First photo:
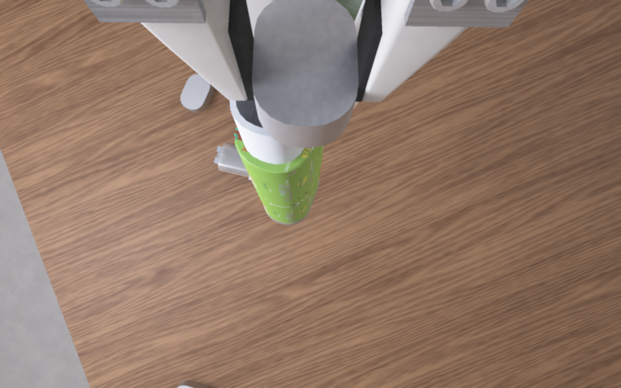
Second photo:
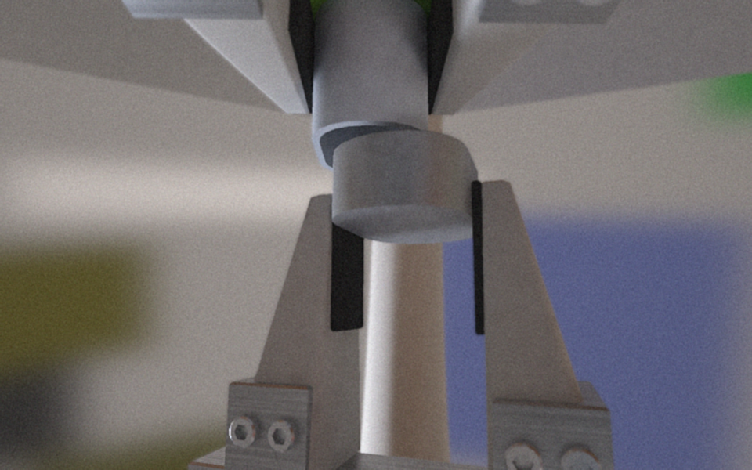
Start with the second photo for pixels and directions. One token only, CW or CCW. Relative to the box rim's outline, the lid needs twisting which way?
CW

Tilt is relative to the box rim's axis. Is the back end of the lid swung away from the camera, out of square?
No

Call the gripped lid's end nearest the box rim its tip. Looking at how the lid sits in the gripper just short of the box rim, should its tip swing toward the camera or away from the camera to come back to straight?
Its tip should swing 2° toward the camera.

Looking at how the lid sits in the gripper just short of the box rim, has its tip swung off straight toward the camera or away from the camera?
Its tip has swung 2° away from the camera.

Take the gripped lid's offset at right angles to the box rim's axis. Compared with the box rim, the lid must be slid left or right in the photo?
Left

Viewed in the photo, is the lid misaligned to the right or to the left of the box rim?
Right

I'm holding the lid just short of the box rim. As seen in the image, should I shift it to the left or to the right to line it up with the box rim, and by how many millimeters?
To the left, 8.3 mm
